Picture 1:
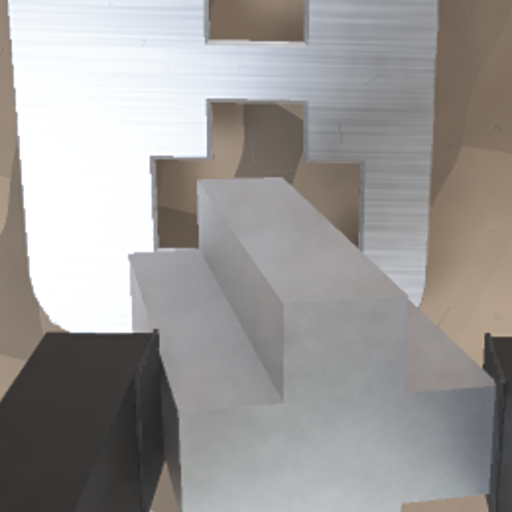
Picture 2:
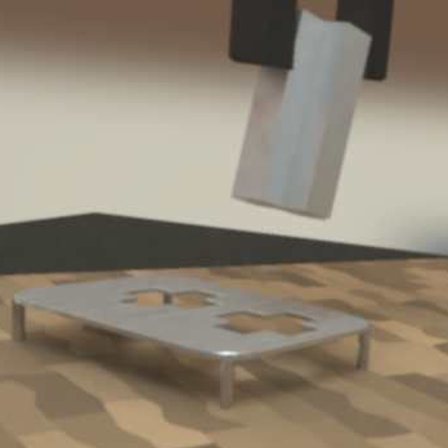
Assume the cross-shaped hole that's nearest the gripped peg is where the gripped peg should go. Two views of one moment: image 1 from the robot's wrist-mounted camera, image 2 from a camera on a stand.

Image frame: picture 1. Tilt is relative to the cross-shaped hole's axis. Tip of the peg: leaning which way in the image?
Left

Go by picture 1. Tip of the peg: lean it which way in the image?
Right

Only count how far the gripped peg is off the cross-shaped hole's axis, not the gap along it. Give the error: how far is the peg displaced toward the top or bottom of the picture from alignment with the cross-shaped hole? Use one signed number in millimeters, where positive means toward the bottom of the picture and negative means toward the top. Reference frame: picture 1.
+4.7 mm
